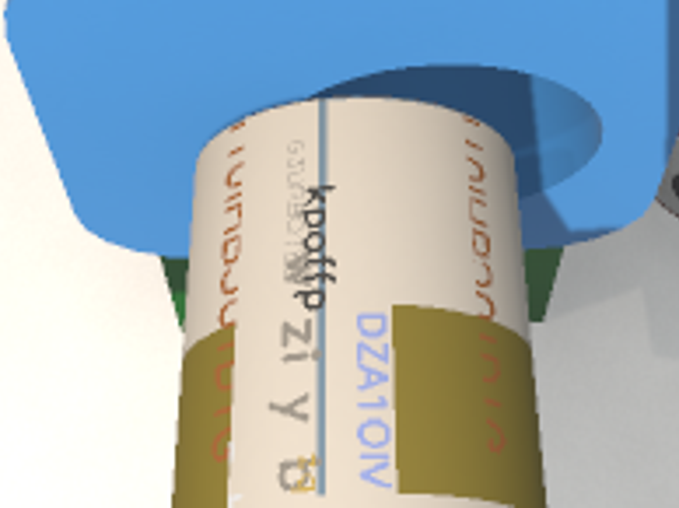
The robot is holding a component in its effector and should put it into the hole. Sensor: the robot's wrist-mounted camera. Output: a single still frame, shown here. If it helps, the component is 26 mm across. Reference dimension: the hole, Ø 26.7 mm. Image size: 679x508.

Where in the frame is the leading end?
x=355, y=166
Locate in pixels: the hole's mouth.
x=437, y=145
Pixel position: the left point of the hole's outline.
x=272, y=151
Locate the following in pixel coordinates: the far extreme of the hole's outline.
x=436, y=212
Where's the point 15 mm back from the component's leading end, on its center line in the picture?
x=357, y=361
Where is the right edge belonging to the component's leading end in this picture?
x=513, y=160
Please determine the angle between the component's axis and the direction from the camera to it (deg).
66
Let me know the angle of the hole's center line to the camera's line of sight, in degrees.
65
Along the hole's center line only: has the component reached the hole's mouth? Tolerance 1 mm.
Yes
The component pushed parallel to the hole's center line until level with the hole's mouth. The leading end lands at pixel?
x=355, y=165
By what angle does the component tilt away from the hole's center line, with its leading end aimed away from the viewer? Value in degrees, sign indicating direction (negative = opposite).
0
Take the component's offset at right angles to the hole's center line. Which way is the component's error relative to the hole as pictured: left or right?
Left
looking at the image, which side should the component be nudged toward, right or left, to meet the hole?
right
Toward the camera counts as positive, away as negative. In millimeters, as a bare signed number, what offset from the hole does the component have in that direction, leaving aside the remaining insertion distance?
-3.1
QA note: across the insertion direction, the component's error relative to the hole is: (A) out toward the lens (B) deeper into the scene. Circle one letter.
B
